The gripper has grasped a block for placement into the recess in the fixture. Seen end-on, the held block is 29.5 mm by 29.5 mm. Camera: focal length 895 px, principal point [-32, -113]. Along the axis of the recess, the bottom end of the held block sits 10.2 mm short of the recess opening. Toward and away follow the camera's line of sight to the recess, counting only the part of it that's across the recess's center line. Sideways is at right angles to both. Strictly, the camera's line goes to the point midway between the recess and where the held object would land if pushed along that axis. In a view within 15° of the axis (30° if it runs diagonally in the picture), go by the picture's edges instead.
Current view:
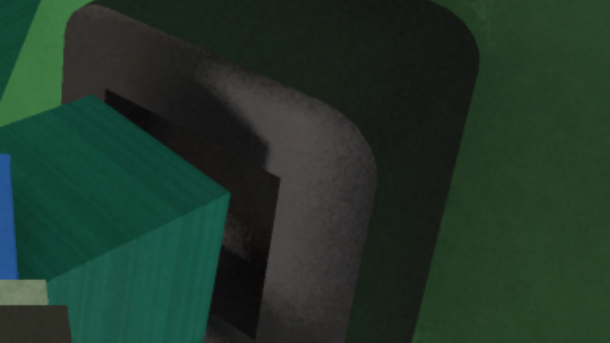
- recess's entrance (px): [177, 210]
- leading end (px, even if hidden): [147, 216]
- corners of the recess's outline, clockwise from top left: [105, 88], [281, 178], [255, 340], [95, 236]
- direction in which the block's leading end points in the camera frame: [0.83, -0.14, 0.55]
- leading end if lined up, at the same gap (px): [143, 241]
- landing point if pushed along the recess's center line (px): [182, 186]
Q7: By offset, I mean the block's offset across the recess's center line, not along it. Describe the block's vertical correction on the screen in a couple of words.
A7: Move it down
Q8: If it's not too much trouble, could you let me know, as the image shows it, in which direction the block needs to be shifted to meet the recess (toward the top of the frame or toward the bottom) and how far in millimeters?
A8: Toward the bottom of the frame, 2.4 mm
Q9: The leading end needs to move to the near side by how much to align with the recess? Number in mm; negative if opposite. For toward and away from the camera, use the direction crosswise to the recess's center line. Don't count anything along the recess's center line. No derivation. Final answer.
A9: -4.8
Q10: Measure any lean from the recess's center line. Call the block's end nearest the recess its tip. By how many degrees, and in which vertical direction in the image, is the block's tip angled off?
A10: 11° down
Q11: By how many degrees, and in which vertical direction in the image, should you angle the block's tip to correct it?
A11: 11° up
